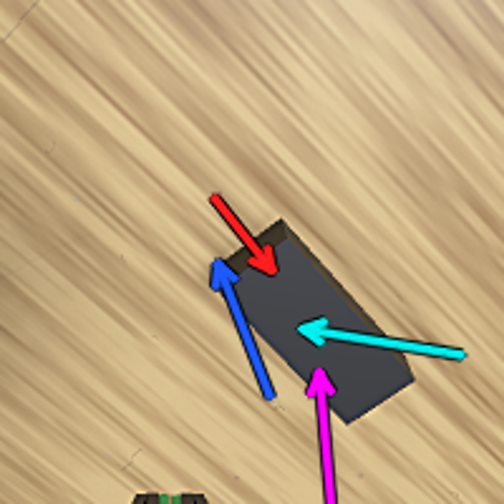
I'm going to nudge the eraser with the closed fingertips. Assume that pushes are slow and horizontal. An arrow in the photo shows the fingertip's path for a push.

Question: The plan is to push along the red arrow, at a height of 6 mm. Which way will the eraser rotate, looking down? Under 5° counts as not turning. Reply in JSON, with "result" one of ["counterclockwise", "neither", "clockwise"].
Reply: {"result": "neither"}
